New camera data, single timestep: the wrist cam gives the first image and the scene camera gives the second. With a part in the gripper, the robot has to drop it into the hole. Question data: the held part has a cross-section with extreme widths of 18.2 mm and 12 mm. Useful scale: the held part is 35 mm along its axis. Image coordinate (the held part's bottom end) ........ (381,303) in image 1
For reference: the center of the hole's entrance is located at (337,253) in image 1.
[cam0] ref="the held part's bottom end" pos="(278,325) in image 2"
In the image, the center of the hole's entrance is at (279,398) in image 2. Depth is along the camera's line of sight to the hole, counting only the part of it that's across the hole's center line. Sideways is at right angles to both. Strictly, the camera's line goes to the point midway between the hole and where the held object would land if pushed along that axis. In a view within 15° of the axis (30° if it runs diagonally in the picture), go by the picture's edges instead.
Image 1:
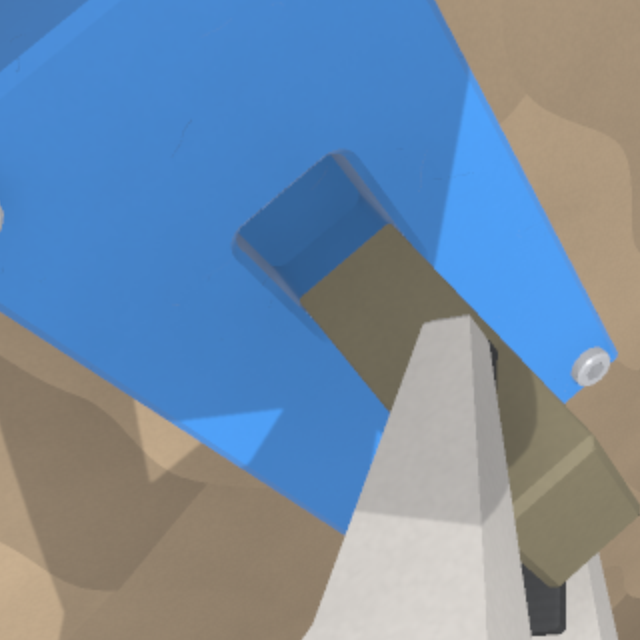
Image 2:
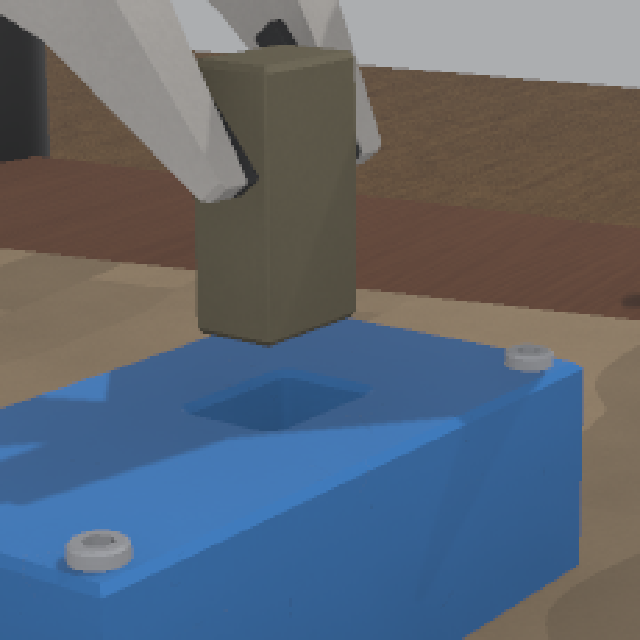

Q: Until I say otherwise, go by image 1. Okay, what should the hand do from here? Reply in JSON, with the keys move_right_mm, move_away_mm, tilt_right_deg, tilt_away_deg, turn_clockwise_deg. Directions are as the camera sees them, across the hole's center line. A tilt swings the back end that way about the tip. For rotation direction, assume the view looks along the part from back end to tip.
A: {"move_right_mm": 0.0, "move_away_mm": 0.0, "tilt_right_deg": 0, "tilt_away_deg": 0, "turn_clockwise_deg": 0}
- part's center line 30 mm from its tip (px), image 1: (545,489)
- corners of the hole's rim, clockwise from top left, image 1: (233,242), (342,151), (425,262), (333,341)
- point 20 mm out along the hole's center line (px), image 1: (432,361)
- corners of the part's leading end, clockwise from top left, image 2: (203,333), (286,305), (350,317), (268,347)
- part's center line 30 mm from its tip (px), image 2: (274,92)
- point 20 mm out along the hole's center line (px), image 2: (277,247)
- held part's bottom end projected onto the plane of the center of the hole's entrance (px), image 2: (279,398)
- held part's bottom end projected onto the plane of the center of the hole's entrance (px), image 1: (337,253)
